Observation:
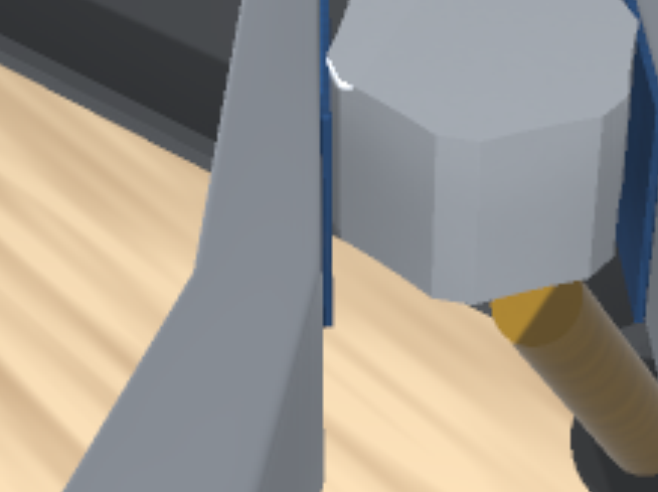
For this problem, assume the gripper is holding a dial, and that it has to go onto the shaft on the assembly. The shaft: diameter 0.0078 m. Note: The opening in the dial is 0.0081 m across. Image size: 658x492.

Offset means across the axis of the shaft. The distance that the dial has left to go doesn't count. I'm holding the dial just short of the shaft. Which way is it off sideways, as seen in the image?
Right.
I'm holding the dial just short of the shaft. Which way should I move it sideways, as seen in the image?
Left.
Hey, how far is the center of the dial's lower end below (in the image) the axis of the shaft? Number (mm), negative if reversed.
-1
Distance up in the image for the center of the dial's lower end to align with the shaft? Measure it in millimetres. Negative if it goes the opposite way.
-1
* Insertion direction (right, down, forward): [0.39, 0.59, 0.71]
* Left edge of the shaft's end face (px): (491, 307)
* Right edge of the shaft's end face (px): (582, 291)
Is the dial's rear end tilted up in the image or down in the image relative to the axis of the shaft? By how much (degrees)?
Up, 22°
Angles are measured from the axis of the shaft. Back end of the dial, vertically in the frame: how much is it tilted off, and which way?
22°, up
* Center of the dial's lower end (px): (478, 197)
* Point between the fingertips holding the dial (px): (472, 95)
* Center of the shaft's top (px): (536, 299)
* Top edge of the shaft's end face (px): (533, 254)
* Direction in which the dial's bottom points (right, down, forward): [0.01, 0.88, 0.48]
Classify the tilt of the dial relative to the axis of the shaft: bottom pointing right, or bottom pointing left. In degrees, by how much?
Left, 21°
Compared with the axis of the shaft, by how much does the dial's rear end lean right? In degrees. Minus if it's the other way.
21
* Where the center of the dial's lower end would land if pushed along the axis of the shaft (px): (545, 283)
